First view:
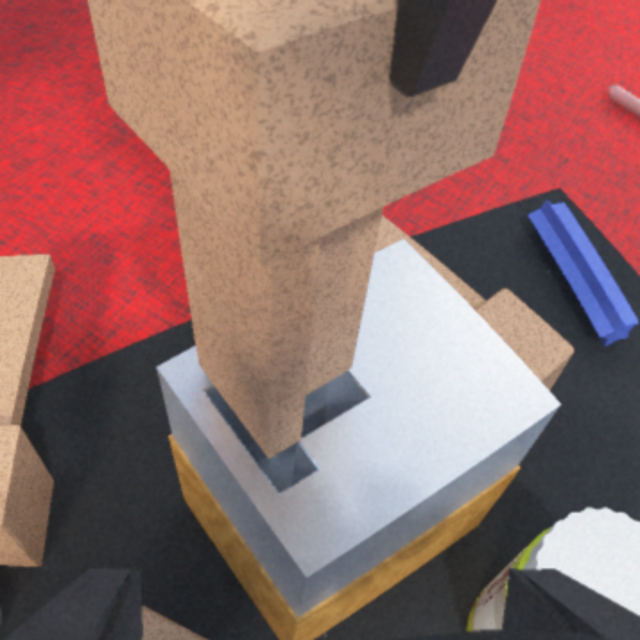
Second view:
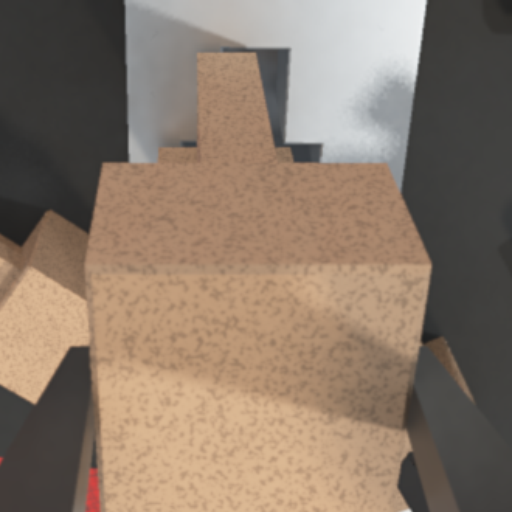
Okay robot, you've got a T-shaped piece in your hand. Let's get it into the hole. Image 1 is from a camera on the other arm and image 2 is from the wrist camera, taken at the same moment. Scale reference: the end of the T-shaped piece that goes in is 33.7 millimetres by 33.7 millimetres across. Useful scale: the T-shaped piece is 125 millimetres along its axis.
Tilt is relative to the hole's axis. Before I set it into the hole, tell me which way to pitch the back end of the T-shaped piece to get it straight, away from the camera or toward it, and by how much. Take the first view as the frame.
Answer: Away from the camera by 1.8°
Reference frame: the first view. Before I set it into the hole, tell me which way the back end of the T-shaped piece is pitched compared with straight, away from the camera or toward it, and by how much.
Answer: Toward the camera by 1.8°
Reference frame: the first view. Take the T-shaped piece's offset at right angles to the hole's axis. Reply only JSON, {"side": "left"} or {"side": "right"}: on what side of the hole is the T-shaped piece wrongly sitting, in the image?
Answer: {"side": "left"}
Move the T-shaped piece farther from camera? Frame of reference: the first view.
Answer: No
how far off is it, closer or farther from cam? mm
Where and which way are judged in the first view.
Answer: farther, 6 mm
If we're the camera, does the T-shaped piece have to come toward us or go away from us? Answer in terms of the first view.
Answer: toward us
